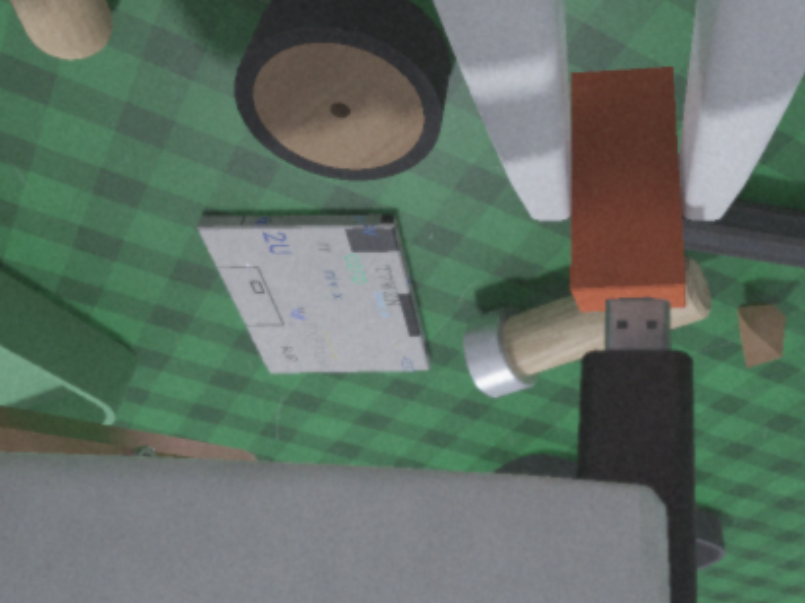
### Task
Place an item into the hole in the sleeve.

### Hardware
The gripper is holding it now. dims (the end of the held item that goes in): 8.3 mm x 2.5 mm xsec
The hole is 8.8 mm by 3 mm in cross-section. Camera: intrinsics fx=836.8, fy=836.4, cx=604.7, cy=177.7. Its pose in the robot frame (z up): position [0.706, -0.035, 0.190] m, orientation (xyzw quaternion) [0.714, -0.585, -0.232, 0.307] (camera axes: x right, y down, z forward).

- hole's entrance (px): (630, 300)
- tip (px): (638, 301)
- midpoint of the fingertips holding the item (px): (675, 563)
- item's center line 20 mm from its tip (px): (635, 468)
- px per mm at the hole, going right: 5.8
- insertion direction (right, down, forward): [-0.01, -0.91, 0.42]
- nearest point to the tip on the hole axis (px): (632, 365)
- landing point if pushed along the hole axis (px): (635, 218)
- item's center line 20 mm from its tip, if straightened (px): (643, 468)
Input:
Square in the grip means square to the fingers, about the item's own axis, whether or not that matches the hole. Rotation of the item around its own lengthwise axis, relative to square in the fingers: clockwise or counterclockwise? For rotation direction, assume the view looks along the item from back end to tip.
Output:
clockwise
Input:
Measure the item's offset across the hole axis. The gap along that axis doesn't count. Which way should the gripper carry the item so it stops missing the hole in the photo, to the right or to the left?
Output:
It should carry it to the left.
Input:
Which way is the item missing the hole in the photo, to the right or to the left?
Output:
It's missing it to the right.
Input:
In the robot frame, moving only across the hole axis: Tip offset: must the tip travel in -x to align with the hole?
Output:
yes
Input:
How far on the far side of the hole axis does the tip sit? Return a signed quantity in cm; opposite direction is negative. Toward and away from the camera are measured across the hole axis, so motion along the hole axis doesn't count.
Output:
-3.70
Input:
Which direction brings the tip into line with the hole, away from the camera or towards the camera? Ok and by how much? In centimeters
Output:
away, 3.70 cm
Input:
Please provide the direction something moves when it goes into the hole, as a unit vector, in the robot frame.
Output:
[0.34, 0.06, -0.94]
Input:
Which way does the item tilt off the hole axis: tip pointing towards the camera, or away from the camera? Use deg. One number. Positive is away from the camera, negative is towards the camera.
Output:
2
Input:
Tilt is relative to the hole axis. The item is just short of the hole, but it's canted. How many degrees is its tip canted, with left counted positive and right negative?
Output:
-2°
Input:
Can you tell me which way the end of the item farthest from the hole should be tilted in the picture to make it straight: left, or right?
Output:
Right
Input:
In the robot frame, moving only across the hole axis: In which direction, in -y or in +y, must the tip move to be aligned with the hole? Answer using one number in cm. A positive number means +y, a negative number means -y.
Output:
-0.80
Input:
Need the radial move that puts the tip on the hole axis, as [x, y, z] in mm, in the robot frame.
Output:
[-33.9, -8.0, -12.6]
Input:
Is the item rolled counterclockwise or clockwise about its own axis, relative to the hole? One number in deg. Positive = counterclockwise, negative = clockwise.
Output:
1
